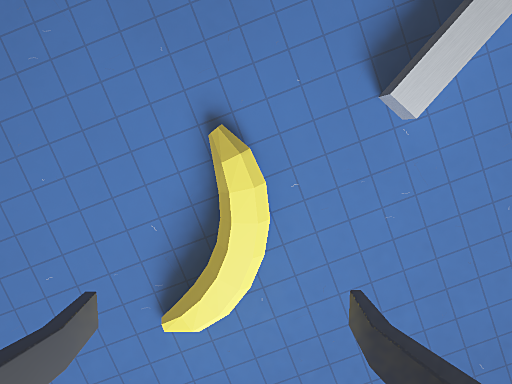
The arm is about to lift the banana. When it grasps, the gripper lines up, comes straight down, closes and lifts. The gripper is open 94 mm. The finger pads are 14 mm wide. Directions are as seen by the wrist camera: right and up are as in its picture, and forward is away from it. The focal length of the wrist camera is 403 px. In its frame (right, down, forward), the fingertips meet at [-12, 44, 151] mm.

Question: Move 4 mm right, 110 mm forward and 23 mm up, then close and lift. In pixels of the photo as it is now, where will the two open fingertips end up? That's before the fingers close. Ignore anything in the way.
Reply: [170, 224] and [316, 224]

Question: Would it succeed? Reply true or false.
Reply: true

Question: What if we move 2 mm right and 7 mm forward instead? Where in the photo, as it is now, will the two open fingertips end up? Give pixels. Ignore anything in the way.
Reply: [109, 304] and [349, 303]

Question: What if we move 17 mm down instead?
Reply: [97, 355] and [349, 353]

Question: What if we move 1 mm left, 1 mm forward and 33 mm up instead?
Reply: [97, 221] and [347, 220]

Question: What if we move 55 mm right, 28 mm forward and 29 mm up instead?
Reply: [246, 226] and [457, 225]

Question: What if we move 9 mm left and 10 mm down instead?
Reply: [74, 335] and [326, 333]

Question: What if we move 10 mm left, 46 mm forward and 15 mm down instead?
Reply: [114, 313] and [308, 311]

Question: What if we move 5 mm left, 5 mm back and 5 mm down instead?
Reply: [79, 327] and [340, 325]
